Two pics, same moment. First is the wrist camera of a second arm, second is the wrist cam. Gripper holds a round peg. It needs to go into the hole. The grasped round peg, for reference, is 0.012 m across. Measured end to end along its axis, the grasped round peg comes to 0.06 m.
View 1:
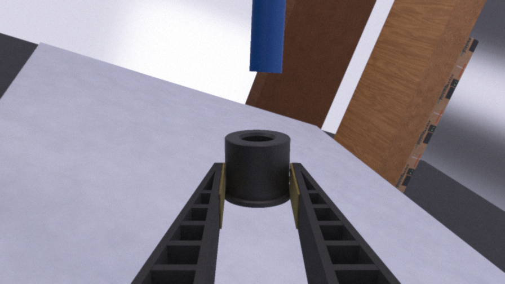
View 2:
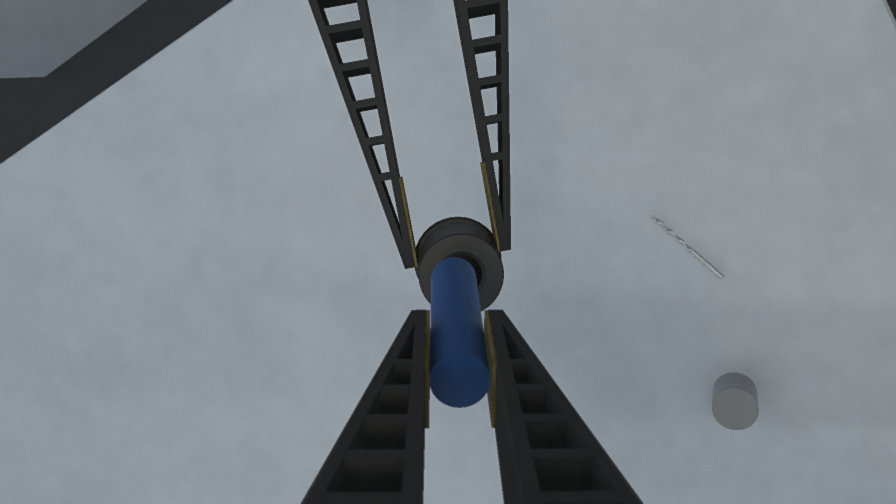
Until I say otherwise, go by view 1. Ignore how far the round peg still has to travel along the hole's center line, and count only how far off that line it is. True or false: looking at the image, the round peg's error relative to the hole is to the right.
True
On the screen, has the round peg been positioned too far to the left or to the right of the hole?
It has been positioned too far to the right.
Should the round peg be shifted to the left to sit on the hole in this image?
Yes
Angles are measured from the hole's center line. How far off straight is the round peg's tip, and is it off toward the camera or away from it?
6°, toward the camera
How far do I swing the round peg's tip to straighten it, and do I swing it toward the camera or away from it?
6°, away from the camera
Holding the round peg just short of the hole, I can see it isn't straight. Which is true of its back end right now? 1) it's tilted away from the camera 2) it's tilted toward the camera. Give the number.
1
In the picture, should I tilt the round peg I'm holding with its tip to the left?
No
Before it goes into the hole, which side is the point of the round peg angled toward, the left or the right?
It's angled toward the left.
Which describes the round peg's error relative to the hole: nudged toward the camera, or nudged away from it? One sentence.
It's nudged toward the camera.
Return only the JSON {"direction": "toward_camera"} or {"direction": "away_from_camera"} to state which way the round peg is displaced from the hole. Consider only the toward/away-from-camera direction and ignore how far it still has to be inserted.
{"direction": "toward_camera"}
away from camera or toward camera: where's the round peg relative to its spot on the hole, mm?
toward camera, 5.6 mm
